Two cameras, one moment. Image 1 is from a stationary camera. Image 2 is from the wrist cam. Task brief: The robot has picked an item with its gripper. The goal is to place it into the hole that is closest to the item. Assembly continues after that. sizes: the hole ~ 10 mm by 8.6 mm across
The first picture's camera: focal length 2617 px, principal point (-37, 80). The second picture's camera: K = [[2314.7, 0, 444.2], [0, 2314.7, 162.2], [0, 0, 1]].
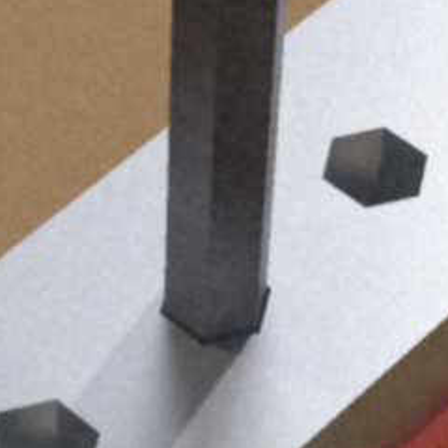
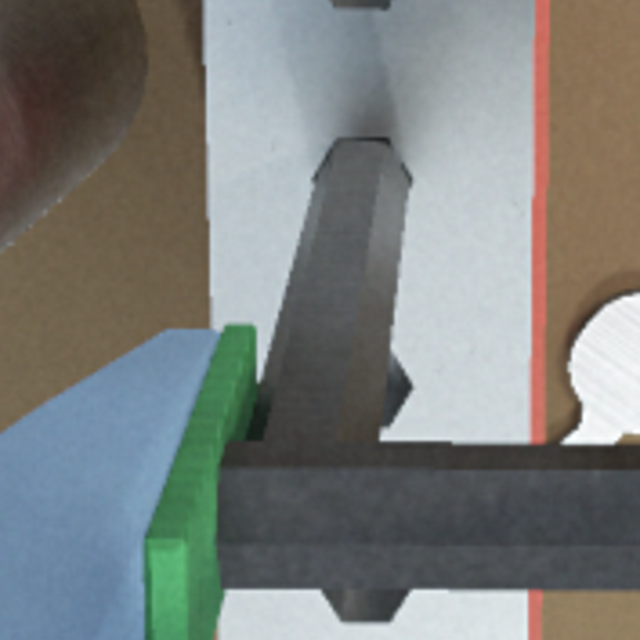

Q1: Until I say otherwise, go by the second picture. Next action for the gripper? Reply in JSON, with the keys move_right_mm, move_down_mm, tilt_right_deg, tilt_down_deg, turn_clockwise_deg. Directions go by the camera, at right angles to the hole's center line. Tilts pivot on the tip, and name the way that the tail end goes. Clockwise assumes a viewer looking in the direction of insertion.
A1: {"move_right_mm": 0.0, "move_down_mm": 0.1, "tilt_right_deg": 0, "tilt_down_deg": 0, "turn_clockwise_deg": 0}
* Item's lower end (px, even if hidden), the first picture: (215, 299)
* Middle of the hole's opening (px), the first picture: (215, 300)
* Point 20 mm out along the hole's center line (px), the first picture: (224, 142)
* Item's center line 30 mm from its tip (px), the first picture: (227, 51)
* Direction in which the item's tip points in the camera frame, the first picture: [0.04, 0.69, 0.72]
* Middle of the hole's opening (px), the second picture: (362, 180)
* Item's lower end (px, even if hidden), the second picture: (362, 180)
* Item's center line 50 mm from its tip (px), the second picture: (330, 346)
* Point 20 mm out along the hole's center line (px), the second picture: (349, 236)
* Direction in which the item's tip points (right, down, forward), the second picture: [0.01, -0.24, 0.97]
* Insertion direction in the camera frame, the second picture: [0.02, -0.24, 0.97]
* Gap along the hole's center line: 0.0002 m
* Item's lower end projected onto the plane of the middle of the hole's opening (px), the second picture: (362, 179)
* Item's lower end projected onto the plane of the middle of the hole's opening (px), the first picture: (215, 301)
